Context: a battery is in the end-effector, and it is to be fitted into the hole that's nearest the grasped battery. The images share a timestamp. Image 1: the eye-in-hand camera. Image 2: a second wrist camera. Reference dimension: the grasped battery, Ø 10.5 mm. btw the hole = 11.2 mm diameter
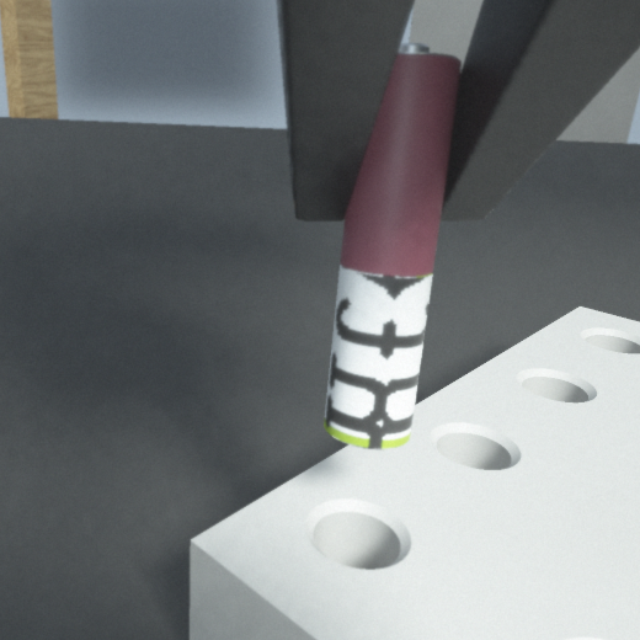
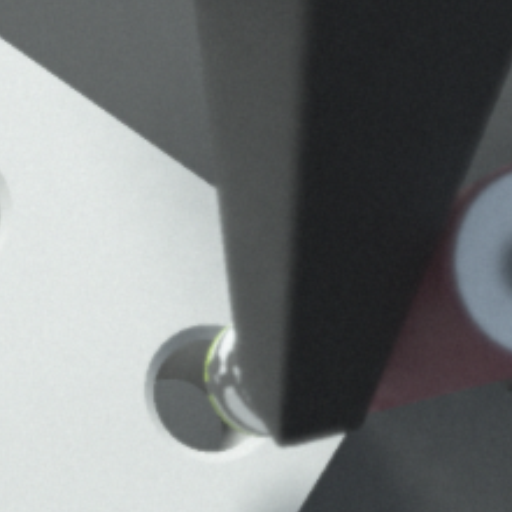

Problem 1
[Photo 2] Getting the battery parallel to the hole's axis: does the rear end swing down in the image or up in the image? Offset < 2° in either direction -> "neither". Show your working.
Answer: Tip at (263, 376)
30 mm back along its center line: (420, 312)
If it were straight, that would be at (419, 247)
The difference has a component of 63.9 px down in the image
At about 15.74 px/mm, that's 63.9 / 15.74 = 4.1 mm
Its rear end leans asin(4.1 / 30) = 8° that way, so its tip points up in the image
So: Up
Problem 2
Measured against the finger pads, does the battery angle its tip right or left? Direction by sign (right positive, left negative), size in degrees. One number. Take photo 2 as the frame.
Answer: 2
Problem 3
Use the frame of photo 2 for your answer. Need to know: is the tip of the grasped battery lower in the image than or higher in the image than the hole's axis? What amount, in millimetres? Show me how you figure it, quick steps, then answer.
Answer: Tip at (263, 376), hole at (212, 392)
Gap along the axis ≈ 13.6 mm
Pushed straight in, it lands at (217, 414)
Its miss has a component of 21.5 px down in the image
Scale that way ≈ 10.25 px/mm
Offset = 21.5 / 10.25 = 2.1 mm
So: Lower, 2.1 mm
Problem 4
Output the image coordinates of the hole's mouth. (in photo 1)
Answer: (357, 531)
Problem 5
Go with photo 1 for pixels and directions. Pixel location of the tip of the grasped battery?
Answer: (366, 432)
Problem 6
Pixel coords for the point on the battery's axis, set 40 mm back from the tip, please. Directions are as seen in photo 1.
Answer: (406, 96)
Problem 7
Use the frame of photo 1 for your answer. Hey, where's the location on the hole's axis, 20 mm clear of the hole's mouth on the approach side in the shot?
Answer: (374, 396)
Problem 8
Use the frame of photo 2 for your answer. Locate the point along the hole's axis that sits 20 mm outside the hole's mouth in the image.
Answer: (283, 329)
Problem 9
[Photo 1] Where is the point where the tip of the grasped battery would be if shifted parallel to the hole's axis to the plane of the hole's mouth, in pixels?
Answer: (355, 521)
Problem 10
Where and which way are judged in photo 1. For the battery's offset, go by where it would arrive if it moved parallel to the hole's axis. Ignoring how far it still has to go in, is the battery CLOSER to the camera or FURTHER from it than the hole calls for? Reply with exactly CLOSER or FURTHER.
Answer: FURTHER
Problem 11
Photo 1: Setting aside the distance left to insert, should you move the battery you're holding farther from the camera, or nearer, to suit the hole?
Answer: Nearer
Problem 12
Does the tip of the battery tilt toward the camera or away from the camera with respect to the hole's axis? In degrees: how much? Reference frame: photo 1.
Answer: Toward, 8°
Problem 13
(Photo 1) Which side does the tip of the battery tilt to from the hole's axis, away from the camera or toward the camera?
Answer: Toward
